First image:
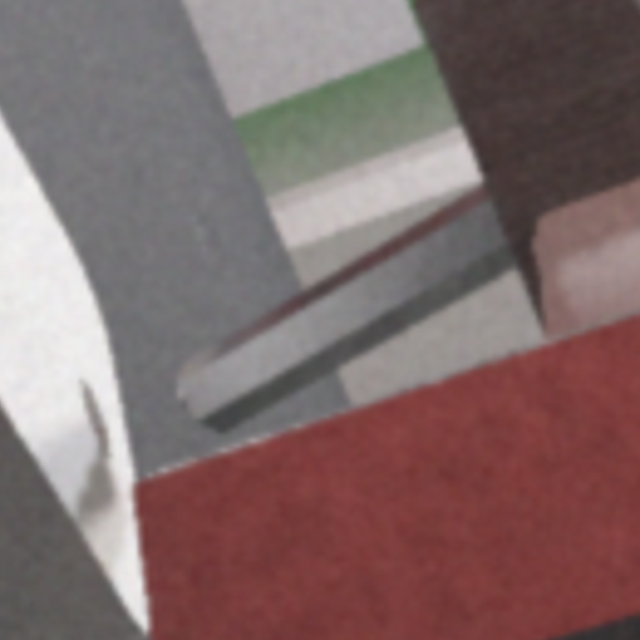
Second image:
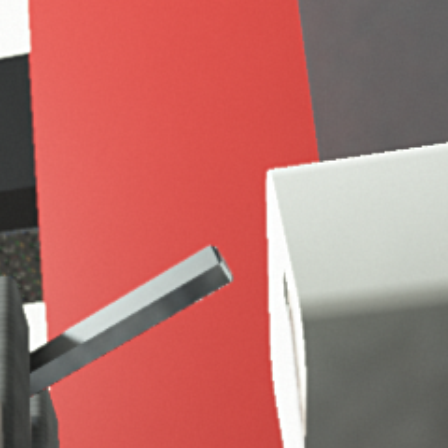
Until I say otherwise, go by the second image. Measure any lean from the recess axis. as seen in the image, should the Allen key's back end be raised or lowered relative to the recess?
it should be raised.
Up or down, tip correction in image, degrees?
Down 23°
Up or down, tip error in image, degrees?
Up 23°
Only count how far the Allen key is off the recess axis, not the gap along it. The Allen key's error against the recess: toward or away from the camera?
Toward
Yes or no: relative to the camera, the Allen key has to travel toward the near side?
No
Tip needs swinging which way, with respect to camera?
Away from the camera.
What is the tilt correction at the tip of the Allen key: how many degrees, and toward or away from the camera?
7° away from the camera
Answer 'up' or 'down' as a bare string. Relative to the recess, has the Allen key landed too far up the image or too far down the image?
up
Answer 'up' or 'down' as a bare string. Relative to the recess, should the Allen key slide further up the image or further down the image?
down
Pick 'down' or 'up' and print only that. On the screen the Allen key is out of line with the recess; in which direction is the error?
up
